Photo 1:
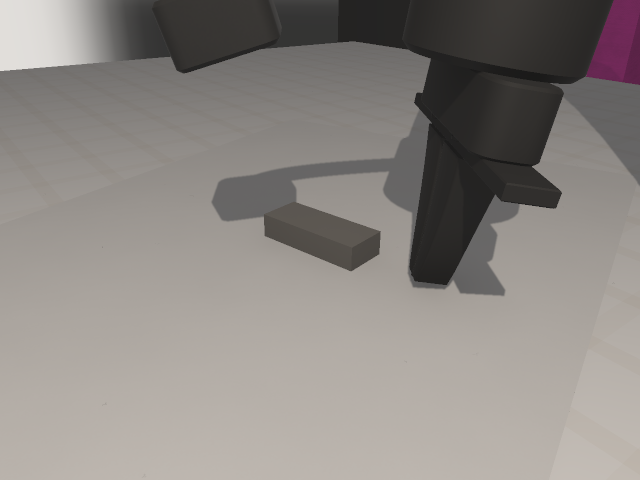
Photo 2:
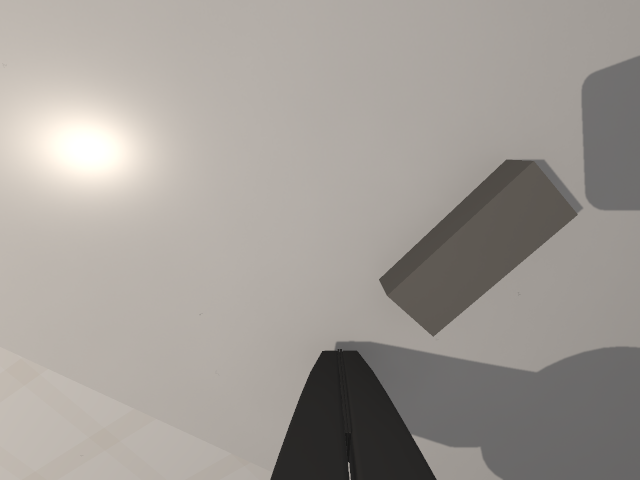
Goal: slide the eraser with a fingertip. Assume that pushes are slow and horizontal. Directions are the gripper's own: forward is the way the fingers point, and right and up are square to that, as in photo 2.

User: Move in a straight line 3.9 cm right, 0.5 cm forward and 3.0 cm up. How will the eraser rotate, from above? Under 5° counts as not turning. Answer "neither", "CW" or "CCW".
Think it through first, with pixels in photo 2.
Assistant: The push goes from [338, 362] to [446, 292].
In photo 2, it goes mostly right.
The center of mass is at [468, 250].
The push's line passes below the center of mass.
Pushing right, below the center of mass, turns it counterclockwise.
Answer: CCW
